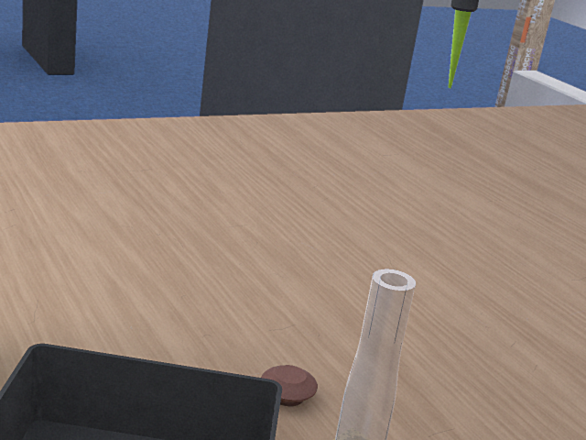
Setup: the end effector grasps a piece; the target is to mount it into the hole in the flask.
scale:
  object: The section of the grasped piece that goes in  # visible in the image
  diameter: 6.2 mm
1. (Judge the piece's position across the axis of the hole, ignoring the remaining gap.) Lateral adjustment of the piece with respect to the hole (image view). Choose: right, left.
Left
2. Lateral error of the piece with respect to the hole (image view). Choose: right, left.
Right
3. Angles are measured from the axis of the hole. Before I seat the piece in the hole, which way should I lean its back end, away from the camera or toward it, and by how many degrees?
Toward the camera, by 3.0 degrees.
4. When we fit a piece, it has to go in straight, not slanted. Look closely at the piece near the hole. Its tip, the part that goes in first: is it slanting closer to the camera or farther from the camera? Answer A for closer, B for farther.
A
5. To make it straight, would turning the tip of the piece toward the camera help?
No
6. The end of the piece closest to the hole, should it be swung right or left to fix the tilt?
It should be swung left.
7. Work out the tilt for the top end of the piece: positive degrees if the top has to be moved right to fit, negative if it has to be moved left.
+2.0°
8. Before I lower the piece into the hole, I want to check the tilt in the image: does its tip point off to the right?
Yes
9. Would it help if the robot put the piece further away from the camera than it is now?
No
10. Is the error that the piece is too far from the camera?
Yes
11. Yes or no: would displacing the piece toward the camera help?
Yes
